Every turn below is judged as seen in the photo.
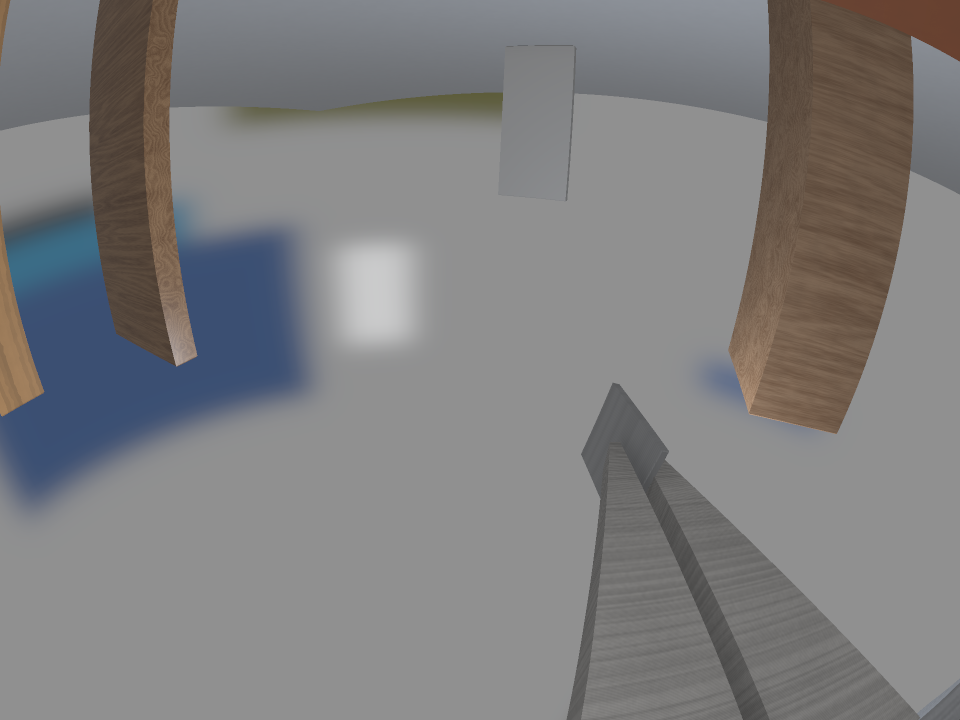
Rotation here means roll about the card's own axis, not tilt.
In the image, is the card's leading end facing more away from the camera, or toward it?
away
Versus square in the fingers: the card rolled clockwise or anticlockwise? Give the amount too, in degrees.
clockwise, 13°
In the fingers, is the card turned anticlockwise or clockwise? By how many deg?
clockwise, 13°
